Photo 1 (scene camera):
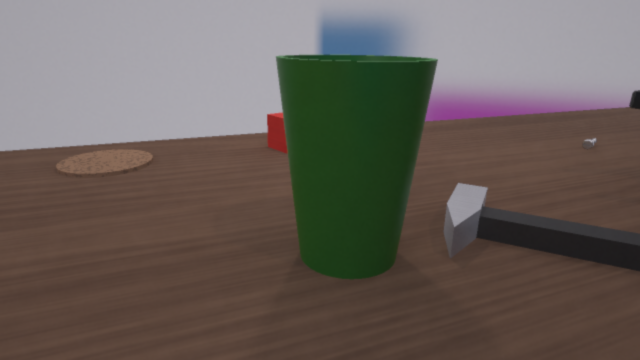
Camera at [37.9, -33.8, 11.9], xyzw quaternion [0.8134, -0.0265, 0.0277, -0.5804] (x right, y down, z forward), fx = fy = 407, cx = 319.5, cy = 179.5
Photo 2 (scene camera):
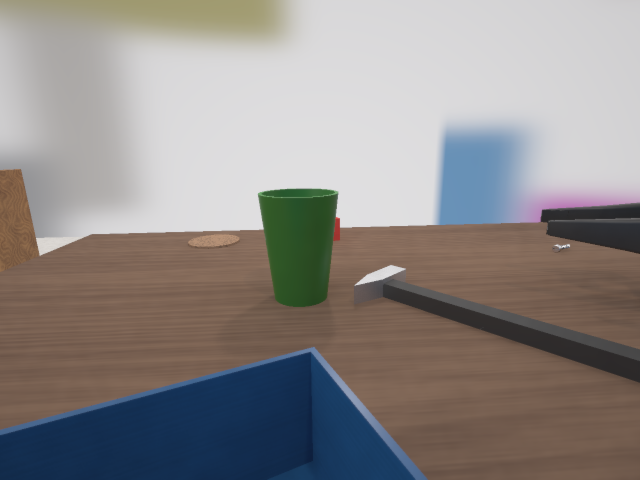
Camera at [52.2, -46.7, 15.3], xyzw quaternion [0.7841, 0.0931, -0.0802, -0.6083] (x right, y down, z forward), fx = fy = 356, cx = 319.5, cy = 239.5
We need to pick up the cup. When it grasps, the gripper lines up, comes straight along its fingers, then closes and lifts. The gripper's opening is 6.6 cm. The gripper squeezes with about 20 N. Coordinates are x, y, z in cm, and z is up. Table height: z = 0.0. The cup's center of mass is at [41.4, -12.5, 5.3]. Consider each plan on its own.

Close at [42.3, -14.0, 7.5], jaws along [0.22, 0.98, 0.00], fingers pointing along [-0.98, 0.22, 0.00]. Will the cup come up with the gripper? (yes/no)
no

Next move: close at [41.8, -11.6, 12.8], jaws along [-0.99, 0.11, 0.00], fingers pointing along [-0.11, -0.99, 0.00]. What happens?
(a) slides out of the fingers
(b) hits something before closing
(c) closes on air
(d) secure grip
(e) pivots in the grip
c
